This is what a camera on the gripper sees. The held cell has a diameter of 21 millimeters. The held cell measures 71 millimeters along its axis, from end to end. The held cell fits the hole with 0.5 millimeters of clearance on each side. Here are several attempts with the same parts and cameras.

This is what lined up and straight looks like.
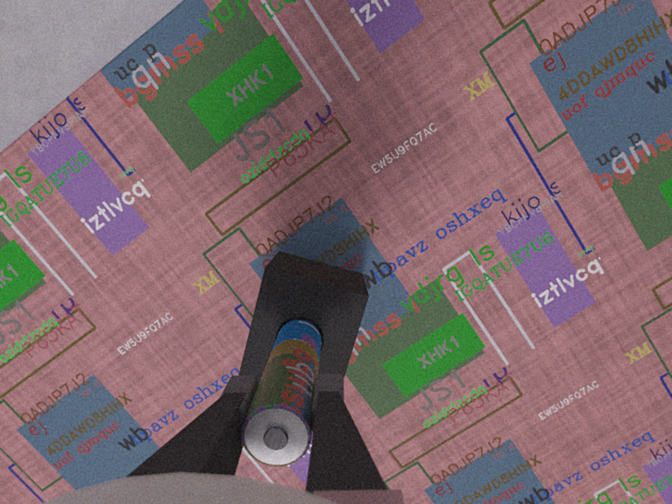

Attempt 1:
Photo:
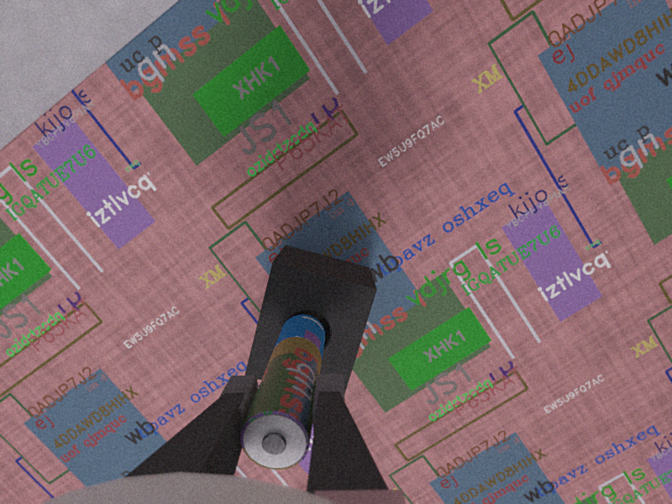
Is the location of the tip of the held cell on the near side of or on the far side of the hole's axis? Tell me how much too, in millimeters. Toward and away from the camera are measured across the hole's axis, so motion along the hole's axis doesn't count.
Far side, 1 mm
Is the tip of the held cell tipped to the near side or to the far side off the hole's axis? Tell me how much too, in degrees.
Near side, 4°
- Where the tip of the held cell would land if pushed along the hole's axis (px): [303, 333]
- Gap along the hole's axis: 2 mm

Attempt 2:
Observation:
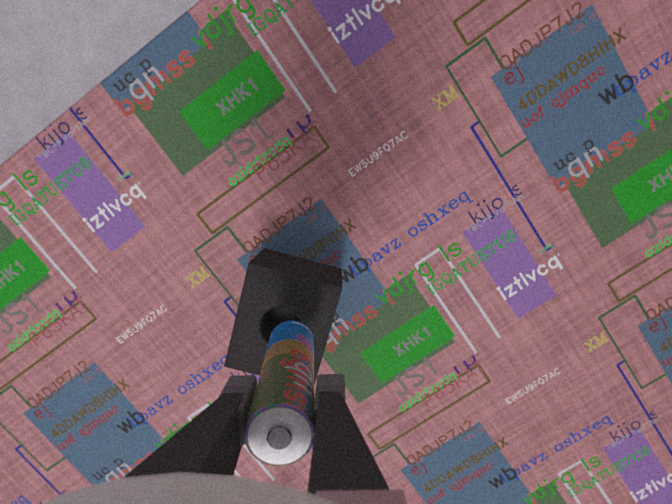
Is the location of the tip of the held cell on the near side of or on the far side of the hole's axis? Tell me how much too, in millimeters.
Near side, 4 mm
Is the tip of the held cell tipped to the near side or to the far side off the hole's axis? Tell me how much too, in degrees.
Far side, 2°
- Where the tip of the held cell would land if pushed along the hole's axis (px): [296, 324]
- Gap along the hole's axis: 21 mm

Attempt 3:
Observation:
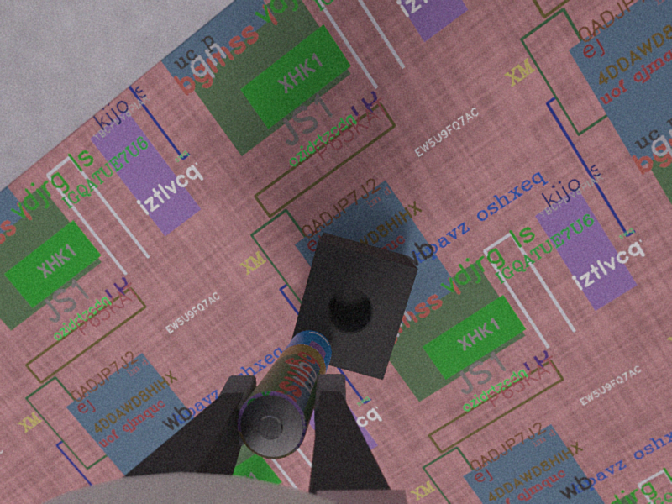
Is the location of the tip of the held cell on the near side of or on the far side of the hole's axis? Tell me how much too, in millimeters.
Far side, 20 mm
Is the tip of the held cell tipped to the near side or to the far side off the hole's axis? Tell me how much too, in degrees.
Far side, 5°
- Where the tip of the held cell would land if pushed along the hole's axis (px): [311, 344]
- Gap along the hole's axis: 9 mm

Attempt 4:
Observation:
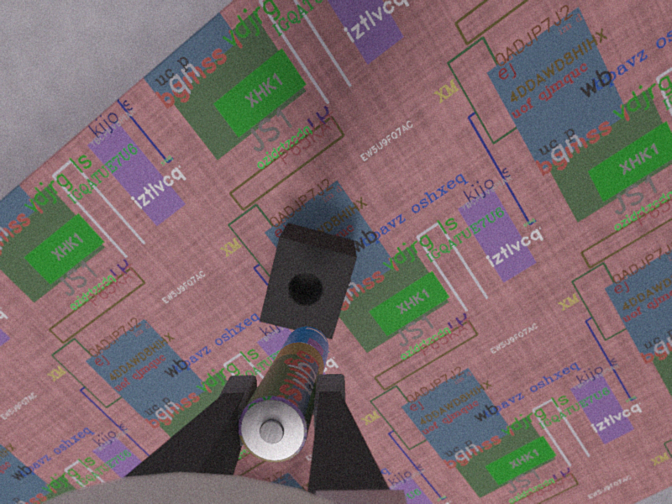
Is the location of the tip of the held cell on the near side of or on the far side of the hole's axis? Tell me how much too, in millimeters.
Far side, 1 mm
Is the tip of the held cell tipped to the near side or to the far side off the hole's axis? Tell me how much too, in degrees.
Far side, 9°
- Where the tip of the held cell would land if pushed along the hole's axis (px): [315, 293]
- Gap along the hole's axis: 68 mm

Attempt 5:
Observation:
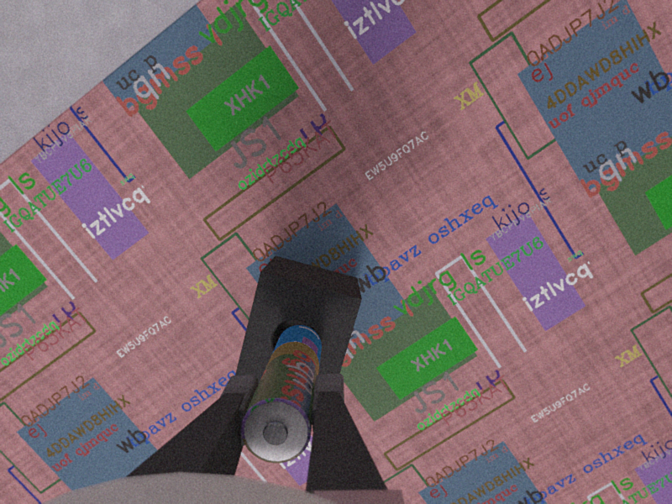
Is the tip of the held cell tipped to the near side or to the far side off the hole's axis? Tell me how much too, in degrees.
Far side, 3°
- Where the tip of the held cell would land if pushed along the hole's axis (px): [300, 341]
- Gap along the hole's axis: 5 mm

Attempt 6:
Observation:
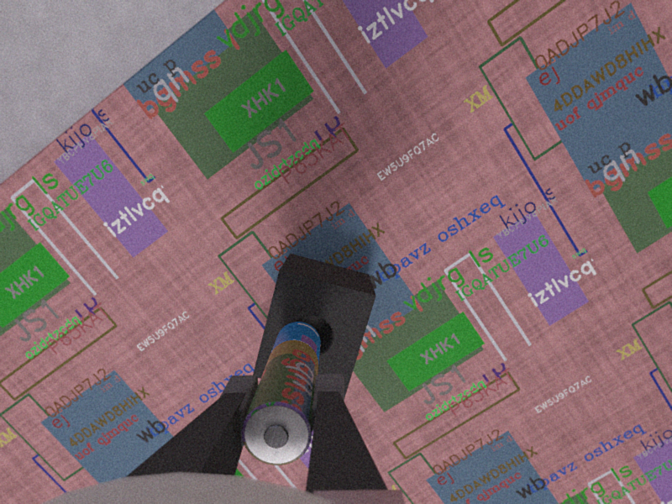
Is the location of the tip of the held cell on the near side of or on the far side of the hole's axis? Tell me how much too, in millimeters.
Near side, 2 mm
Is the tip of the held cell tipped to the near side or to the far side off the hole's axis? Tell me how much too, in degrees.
Far side, 1°
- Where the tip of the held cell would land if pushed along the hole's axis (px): [301, 331]
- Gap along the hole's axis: 14 mm
